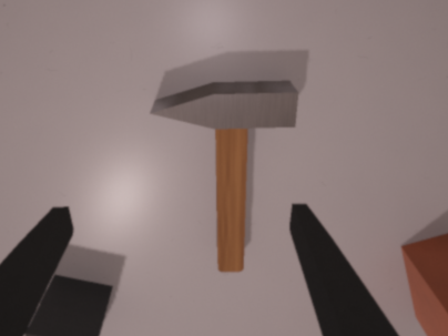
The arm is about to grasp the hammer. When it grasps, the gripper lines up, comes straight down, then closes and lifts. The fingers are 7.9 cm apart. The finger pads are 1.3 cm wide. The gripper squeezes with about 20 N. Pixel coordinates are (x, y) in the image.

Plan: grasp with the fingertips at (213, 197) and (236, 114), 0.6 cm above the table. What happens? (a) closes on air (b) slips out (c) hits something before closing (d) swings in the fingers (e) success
c
